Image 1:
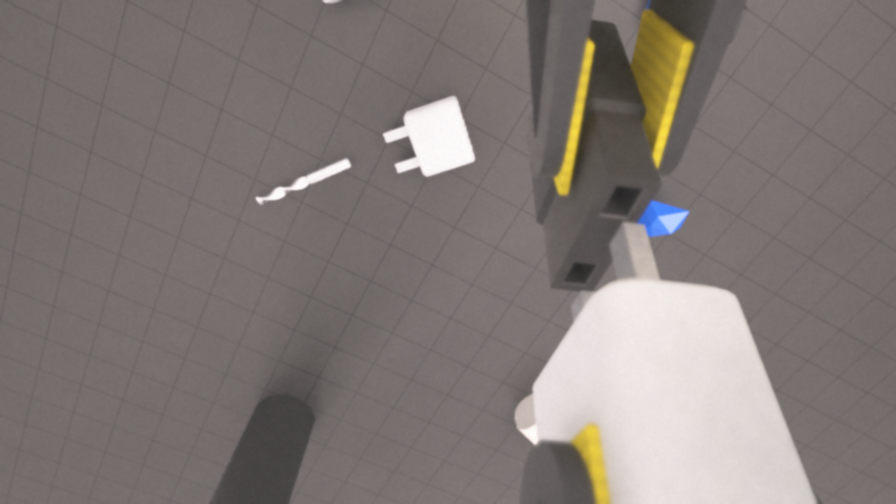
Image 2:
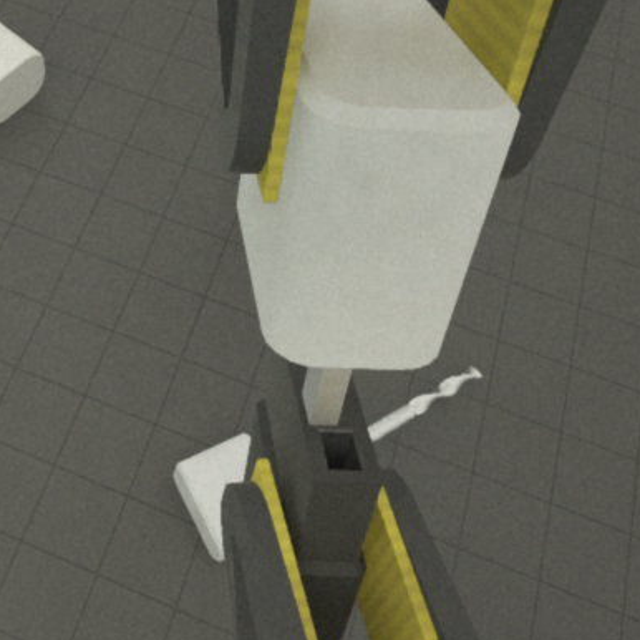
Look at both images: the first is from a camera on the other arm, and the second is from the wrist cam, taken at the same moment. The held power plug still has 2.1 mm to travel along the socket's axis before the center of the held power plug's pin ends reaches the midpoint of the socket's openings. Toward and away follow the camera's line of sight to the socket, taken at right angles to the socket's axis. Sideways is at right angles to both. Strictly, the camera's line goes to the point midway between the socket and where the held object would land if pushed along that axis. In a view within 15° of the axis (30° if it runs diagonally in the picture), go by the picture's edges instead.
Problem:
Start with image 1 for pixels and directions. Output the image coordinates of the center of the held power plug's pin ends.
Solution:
[603, 268]

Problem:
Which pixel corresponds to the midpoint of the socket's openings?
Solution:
[599, 242]

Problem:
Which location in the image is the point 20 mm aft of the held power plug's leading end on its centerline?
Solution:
[621, 358]

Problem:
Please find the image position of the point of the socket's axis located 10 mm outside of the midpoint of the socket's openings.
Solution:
[607, 284]

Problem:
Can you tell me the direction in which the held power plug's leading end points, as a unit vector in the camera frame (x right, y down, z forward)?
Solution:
[0.03, -0.78, 0.63]

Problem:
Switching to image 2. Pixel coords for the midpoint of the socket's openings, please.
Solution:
[326, 394]

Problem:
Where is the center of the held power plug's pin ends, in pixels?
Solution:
[305, 360]

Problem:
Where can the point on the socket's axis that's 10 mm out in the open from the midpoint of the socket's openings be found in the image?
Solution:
[337, 346]

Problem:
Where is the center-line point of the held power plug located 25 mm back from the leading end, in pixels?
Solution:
[334, 230]

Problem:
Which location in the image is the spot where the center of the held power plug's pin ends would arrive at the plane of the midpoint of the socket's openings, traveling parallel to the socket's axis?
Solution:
[303, 370]

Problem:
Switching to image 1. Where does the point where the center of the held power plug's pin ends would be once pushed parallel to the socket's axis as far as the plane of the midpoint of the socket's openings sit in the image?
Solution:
[601, 259]

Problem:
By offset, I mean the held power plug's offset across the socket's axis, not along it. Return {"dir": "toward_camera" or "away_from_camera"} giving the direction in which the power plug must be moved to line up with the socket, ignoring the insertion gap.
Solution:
{"dir": "toward_camera"}

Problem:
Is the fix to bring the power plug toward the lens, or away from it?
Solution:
Toward the lens, 6 mm.

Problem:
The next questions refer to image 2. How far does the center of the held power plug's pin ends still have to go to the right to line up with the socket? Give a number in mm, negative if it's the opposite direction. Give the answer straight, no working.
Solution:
4

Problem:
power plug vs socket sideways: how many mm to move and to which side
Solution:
4 mm, right
